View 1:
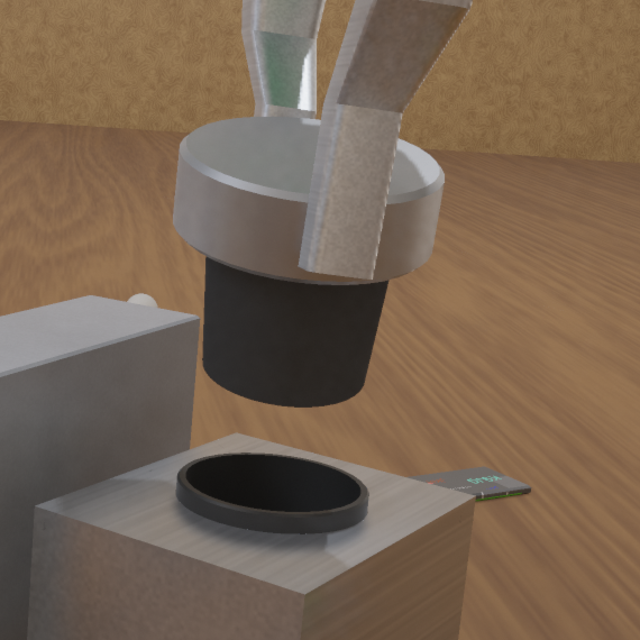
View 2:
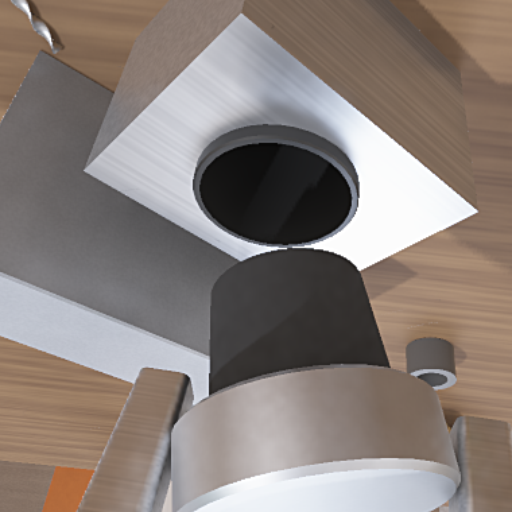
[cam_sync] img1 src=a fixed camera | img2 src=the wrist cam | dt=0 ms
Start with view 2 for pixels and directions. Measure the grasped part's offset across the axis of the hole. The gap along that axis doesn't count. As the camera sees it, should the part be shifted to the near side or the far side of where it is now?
the near side
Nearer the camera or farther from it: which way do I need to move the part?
Nearer the camera.
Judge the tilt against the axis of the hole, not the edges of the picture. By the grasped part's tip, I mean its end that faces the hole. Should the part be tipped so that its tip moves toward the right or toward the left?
Its tip should move toward the right.
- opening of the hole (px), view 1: [273, 481]
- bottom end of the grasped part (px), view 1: [283, 368]
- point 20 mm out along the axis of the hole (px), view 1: [283, 373]
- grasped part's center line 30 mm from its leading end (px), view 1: [305, 206]
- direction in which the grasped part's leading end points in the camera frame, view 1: [-0.08, 0.91, 0.41]
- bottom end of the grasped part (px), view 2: [287, 292]
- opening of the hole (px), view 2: [275, 198]
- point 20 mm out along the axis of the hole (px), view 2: [264, 279]
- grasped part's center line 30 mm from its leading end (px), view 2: [310, 453]
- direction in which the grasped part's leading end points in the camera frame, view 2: [-0.13, -0.80, 0.59]
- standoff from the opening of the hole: 22.0 mm
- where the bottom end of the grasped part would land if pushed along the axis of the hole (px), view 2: [296, 203]
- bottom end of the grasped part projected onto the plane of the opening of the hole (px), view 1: [272, 489]
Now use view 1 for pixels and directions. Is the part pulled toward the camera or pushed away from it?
pulled
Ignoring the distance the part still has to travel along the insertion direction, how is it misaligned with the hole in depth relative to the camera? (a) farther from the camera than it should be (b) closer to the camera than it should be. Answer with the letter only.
b
